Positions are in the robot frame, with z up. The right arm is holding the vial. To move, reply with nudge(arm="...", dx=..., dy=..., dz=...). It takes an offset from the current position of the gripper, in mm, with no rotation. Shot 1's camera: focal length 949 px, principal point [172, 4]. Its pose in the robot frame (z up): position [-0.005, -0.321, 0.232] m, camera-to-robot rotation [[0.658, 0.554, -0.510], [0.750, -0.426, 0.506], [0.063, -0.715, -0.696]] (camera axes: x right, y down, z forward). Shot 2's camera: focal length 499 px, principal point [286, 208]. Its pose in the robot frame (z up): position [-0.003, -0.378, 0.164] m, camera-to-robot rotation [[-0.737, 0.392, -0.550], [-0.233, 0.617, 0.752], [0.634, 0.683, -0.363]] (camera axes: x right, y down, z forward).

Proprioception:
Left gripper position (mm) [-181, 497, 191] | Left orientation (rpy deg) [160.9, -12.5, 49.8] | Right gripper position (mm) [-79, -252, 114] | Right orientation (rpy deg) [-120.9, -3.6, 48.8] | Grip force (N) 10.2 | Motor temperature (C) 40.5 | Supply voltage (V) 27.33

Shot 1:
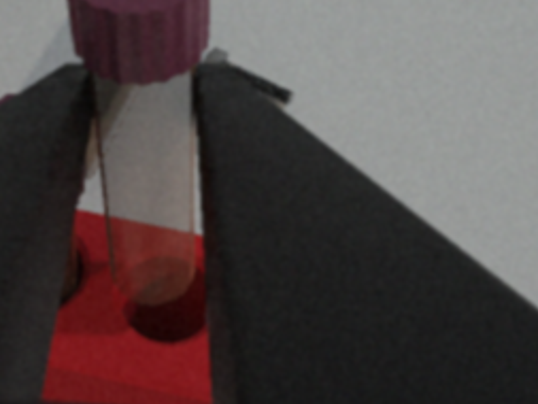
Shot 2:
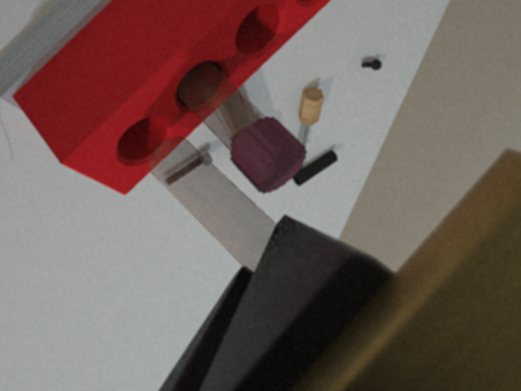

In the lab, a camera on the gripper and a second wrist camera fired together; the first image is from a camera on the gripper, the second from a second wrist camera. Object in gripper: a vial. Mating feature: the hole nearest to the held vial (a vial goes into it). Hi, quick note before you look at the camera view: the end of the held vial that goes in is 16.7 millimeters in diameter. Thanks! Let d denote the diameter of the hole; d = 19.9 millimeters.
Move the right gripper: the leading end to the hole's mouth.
nudge(arm="right", dx=2, dy=3, dz=-12)

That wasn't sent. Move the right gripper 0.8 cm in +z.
nudge(arm="right", dx=0, dy=0, dz=8)
